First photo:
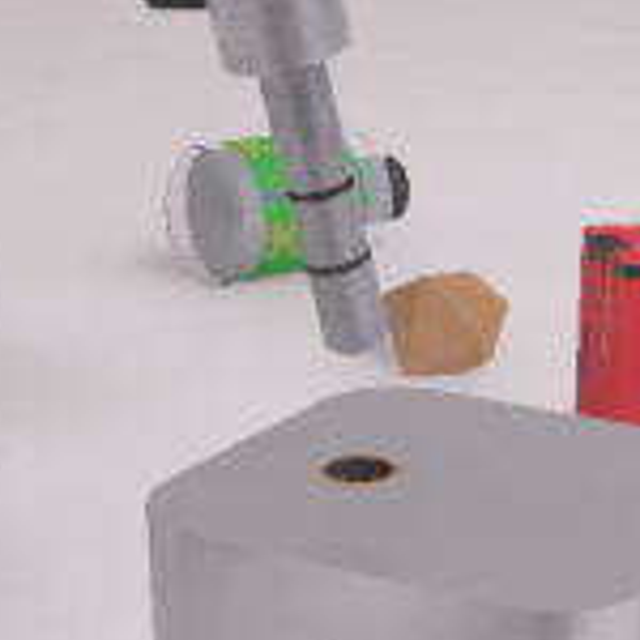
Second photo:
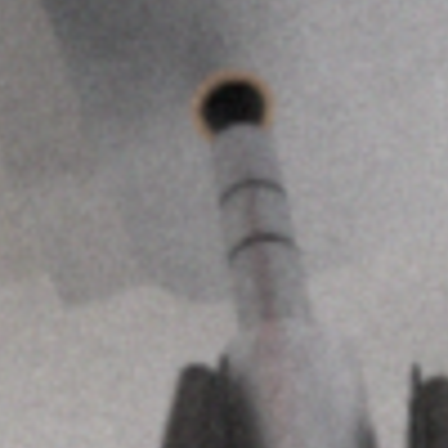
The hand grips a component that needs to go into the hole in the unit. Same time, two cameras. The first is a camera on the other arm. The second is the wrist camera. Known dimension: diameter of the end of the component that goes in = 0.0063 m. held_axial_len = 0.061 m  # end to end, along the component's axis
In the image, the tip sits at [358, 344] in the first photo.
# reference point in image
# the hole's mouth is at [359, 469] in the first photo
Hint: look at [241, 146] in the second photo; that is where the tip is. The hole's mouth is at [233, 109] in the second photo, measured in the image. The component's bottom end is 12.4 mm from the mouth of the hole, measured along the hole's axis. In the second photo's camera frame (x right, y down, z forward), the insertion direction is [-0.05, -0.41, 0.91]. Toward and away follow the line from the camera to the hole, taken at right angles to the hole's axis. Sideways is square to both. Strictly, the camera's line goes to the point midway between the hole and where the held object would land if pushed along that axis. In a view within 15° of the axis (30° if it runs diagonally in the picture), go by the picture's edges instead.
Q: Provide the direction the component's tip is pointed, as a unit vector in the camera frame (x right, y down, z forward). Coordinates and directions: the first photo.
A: [0.17, 0.82, 0.55]

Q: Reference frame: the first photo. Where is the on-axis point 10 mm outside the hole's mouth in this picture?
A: [359, 372]

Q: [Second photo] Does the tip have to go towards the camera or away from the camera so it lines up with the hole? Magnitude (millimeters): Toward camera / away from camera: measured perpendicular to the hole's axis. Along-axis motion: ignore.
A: Away, 1.1 mm

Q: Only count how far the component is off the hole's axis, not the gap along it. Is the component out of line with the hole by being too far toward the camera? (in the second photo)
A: Yes

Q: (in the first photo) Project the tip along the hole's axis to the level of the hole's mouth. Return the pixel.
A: [358, 465]

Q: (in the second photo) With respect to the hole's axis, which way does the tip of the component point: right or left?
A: Right

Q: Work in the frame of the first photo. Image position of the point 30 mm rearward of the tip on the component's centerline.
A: [287, 52]

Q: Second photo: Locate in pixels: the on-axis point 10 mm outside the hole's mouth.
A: [247, 144]

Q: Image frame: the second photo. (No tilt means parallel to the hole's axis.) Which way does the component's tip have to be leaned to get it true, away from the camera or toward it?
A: Away

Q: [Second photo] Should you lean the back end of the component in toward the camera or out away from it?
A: toward

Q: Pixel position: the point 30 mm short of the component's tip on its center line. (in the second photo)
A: [285, 371]

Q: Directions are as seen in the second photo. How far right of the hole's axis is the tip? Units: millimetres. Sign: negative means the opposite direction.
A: -0.6

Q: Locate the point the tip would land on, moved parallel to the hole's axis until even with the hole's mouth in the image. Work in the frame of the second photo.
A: [223, 102]
